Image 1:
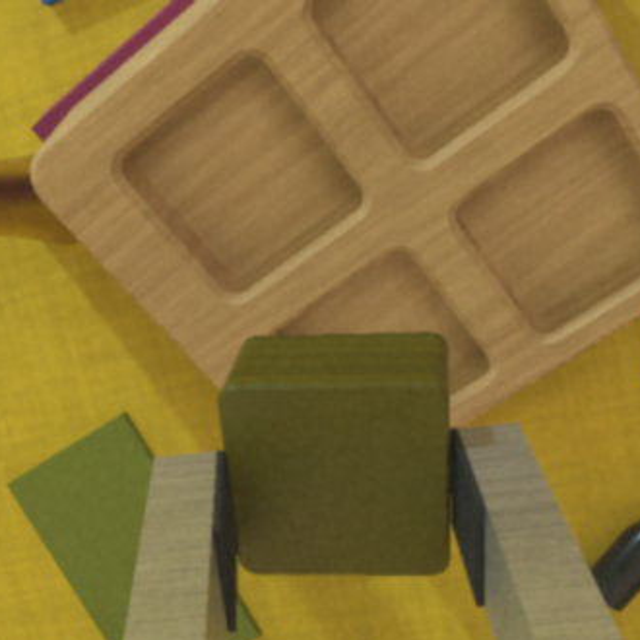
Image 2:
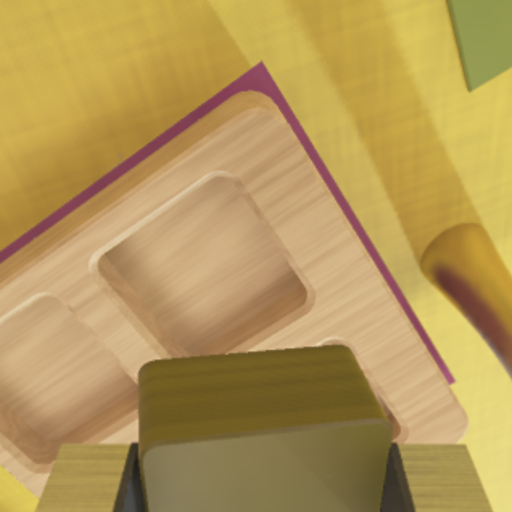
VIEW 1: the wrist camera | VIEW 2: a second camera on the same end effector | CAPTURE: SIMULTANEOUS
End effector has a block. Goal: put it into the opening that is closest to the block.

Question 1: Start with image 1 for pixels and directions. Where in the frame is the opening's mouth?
(382, 357)

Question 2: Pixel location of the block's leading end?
(349, 426)

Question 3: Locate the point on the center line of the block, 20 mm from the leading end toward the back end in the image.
(338, 482)

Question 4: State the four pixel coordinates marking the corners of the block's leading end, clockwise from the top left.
(242, 337), (445, 333), (447, 508), (262, 509)

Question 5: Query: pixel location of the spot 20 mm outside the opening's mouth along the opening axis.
(386, 401)

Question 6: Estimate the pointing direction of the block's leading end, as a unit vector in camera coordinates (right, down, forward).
[0.09, -0.49, 0.87]

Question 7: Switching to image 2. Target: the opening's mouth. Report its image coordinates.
(205, 284)

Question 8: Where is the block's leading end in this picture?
(248, 435)

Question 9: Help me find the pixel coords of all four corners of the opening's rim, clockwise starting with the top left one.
(89, 265), (224, 171), (314, 301), (188, 380)

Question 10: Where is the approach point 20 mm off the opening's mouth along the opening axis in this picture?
(204, 321)

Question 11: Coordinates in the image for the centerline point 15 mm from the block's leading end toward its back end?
(262, 494)

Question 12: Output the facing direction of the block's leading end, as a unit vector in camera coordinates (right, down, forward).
[-0.17, -0.54, 0.82]

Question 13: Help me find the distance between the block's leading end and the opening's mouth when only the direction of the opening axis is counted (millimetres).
46.3 mm

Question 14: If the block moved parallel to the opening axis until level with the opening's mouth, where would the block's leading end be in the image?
(237, 324)

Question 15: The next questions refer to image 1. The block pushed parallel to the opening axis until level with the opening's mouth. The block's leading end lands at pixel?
(347, 316)

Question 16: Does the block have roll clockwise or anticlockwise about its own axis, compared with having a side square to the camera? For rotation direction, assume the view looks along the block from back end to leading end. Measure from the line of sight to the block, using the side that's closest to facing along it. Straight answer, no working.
anticlockwise

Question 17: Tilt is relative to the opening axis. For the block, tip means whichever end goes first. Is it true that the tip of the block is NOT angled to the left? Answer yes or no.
yes

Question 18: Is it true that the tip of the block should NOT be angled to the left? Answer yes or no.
no

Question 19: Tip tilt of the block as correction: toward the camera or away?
As correction, the tip should be tilted 4° toward the camera.

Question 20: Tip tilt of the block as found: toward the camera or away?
As found, the tip is tilted 4° away from the camera.

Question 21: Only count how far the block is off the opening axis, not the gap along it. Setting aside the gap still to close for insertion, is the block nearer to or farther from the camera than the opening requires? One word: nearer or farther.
nearer

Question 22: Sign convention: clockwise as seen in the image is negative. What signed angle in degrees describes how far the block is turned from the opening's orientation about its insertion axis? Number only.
-33
